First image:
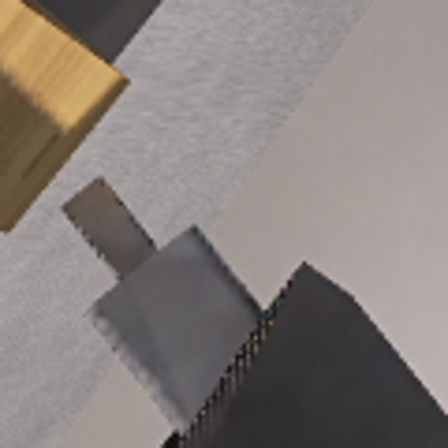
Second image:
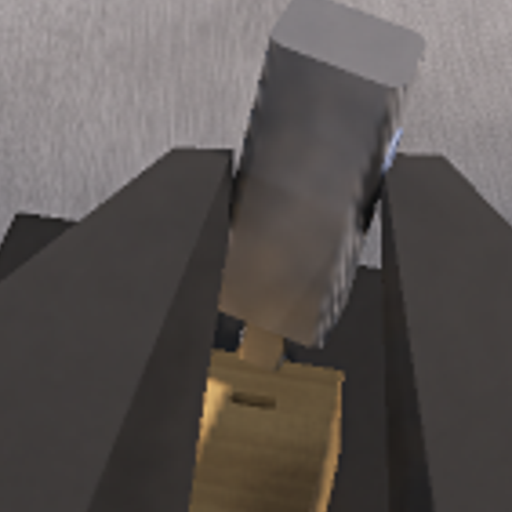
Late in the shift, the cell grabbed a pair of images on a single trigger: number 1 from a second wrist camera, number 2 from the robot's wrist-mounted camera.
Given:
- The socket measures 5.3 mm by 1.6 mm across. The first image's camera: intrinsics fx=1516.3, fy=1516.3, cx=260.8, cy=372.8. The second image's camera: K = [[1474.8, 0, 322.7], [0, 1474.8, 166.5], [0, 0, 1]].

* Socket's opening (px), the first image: (40, 156)
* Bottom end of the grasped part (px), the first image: (81, 192)
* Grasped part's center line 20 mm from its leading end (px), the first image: (210, 356)
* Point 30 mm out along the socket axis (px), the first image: (274, 362)
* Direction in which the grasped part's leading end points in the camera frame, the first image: [-0.62, -0.78, 0.11]
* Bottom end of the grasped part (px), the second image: (258, 361)
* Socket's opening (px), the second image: (254, 400)
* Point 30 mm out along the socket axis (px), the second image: (252, 198)
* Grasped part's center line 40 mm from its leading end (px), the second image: (341, 70)
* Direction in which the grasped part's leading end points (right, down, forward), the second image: [-0.21, 0.74, 0.64]
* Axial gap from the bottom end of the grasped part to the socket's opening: 4.9 mm
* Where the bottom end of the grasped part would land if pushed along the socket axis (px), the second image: (259, 390)
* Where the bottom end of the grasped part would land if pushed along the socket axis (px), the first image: (44, 160)

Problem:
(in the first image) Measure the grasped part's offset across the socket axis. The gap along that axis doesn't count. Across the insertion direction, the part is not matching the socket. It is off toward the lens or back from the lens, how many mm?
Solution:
Back from the lens, 1.4 mm.

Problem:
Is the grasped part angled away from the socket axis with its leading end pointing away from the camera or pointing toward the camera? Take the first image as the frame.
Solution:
Toward

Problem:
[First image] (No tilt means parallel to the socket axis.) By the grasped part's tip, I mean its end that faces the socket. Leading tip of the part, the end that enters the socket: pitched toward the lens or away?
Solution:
Toward the lens

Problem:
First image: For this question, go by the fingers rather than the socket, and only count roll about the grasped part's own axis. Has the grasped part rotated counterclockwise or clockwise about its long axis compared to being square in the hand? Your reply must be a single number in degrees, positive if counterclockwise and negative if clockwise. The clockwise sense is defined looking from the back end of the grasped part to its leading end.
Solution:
-17

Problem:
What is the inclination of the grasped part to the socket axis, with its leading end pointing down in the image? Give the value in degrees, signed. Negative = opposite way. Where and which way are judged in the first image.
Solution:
-10

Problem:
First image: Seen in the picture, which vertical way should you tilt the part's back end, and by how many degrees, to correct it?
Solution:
Up, 10°
